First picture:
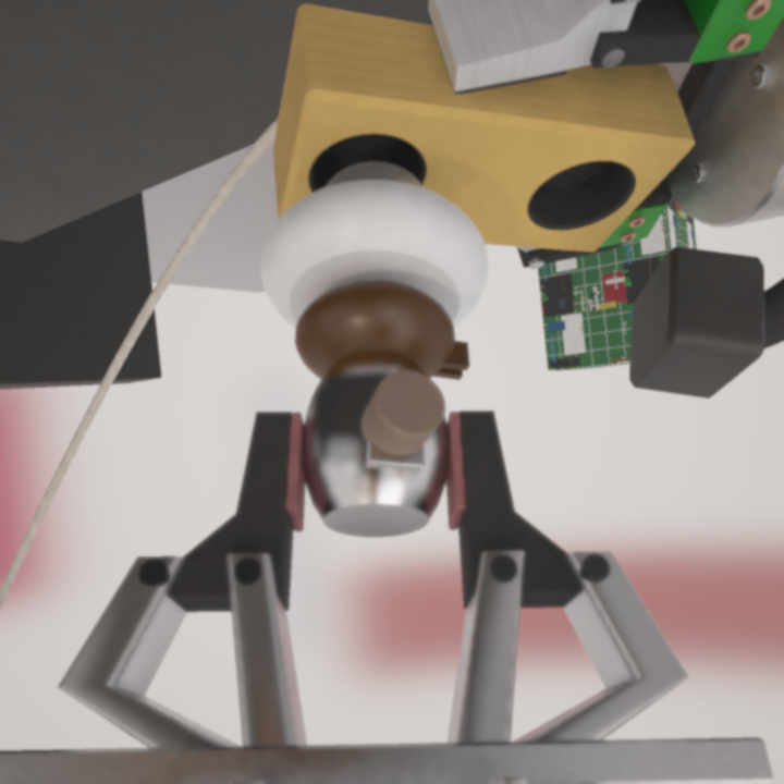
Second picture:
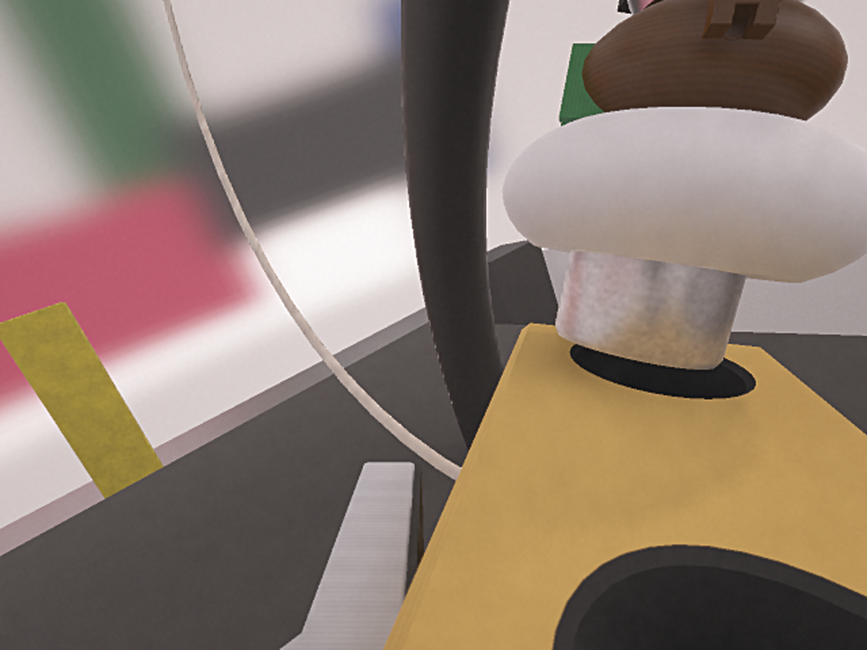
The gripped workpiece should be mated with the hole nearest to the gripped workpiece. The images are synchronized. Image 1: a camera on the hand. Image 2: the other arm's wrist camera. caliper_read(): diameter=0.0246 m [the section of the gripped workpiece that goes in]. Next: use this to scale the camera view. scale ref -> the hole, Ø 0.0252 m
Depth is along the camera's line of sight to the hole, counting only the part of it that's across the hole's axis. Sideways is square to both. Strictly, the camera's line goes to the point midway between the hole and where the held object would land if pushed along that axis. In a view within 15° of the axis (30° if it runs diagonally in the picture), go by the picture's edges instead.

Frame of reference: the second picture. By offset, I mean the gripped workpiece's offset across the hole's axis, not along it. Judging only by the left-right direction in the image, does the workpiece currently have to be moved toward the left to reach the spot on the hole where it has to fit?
No
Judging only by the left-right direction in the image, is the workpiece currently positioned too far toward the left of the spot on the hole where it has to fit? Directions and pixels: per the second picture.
Yes
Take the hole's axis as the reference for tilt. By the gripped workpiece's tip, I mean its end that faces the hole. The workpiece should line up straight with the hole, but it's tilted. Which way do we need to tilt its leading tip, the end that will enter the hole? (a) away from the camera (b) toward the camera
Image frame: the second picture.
a
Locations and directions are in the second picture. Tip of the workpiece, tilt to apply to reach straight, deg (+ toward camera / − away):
-9°
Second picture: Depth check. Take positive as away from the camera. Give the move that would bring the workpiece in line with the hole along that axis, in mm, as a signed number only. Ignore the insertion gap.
+3.1
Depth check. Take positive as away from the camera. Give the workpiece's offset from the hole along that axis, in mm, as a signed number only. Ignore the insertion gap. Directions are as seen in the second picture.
-3.1
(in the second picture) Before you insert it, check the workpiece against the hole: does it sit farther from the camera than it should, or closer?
Closer
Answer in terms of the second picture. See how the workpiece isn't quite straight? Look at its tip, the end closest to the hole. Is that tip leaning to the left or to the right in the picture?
Left
